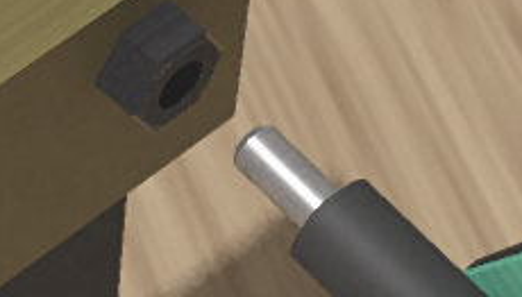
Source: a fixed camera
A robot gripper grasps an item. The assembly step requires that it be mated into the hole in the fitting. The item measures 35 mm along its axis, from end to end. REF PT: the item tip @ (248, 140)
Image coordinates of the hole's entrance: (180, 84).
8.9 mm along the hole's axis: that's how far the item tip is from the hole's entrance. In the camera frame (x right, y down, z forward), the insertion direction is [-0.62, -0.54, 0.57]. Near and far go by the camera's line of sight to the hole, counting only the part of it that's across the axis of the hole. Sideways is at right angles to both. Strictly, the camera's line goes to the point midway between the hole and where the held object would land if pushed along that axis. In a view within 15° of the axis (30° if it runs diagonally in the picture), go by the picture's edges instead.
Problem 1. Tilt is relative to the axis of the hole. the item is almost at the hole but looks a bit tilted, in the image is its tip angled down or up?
its tip is angled up.

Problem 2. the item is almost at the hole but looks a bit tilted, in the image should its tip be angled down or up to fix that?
its tip should be angled down.

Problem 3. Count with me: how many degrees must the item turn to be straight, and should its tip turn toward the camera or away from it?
5 degrees, away from the camera.

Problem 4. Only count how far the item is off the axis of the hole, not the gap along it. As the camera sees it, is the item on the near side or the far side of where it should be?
the far side

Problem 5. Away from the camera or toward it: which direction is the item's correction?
Toward the camera.

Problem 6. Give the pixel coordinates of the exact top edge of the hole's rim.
(200, 61)

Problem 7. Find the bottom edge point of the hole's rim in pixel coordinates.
(160, 107)

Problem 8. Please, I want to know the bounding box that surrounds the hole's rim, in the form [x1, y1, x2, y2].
[158, 60, 202, 108]

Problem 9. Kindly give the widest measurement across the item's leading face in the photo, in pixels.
39

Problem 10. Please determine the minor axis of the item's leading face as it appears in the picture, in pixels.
11

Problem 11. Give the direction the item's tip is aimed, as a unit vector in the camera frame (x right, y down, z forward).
[-0.62, -0.61, 0.49]

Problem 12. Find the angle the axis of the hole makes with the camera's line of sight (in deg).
66

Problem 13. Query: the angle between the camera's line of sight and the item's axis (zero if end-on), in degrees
73
